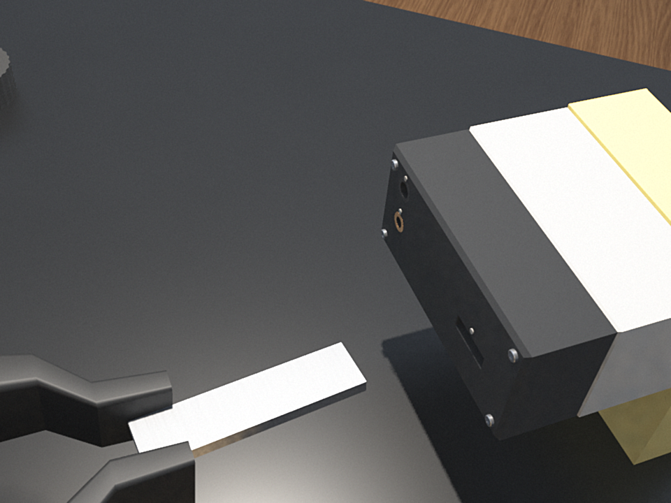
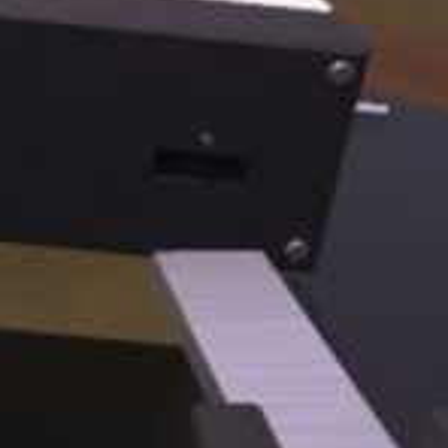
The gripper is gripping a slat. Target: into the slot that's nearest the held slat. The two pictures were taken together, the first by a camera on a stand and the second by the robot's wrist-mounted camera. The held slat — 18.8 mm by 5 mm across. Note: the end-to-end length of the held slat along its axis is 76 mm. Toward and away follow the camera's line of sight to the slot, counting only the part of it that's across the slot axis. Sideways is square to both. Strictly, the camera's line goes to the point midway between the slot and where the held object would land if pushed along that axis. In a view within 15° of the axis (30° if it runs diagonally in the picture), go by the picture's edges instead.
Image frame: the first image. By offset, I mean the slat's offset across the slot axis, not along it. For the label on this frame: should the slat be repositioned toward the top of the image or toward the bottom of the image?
Bottom

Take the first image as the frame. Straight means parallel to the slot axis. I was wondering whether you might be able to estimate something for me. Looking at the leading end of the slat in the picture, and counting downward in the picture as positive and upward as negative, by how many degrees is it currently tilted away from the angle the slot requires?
-5°

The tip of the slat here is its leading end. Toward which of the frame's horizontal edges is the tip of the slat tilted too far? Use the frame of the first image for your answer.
Toward the top edge

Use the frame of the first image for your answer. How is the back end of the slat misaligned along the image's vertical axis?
Tilted down

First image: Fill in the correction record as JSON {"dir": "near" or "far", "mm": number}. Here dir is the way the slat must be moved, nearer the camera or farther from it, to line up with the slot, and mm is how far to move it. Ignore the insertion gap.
{"dir": "near", "mm": 6.2}
